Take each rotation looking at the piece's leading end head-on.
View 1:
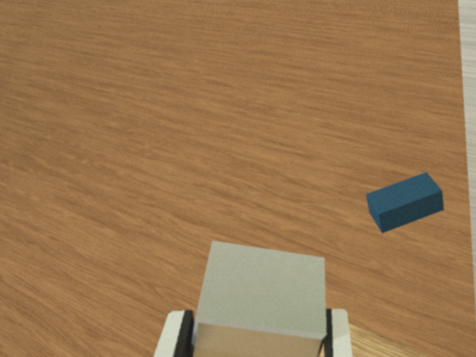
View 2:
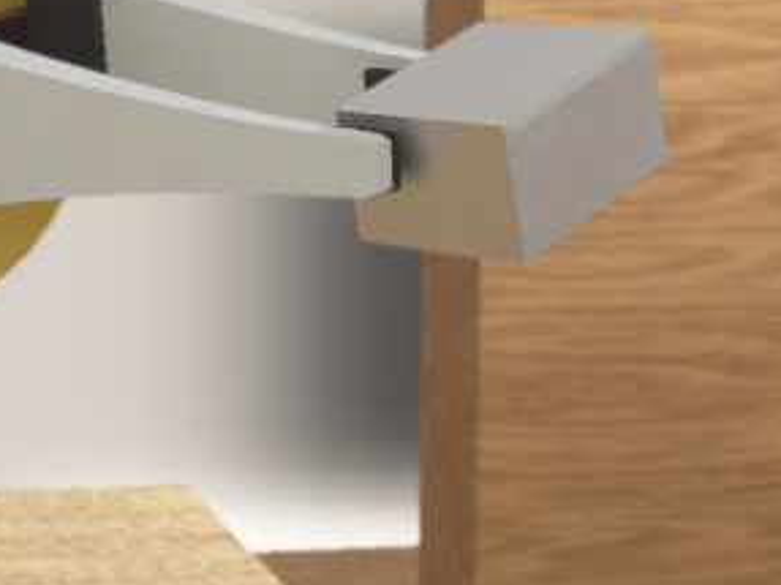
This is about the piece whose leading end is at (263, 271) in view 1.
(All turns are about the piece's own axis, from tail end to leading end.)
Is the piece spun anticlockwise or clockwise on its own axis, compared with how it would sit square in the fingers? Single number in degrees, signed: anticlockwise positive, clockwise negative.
12
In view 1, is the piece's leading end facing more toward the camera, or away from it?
Away
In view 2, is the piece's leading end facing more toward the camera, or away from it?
Toward
